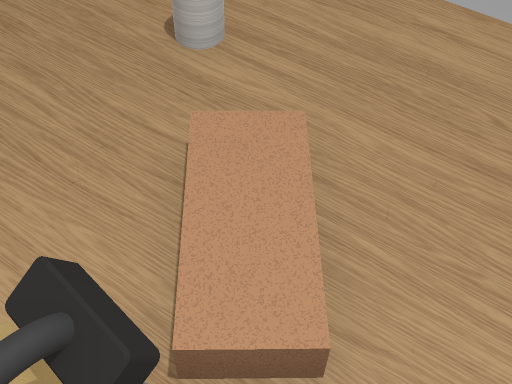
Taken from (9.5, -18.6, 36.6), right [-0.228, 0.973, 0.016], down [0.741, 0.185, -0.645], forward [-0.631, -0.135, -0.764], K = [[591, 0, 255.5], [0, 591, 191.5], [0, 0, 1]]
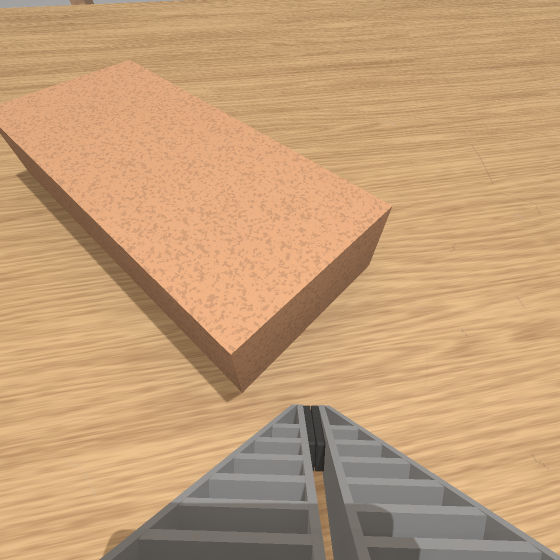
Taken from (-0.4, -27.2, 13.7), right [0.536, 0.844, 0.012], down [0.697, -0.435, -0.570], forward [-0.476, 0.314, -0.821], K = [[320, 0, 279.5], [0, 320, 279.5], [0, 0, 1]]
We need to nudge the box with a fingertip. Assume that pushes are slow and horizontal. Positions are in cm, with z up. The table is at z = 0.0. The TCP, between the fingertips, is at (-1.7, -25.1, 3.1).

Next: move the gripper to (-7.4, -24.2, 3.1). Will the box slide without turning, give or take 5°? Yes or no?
Yes
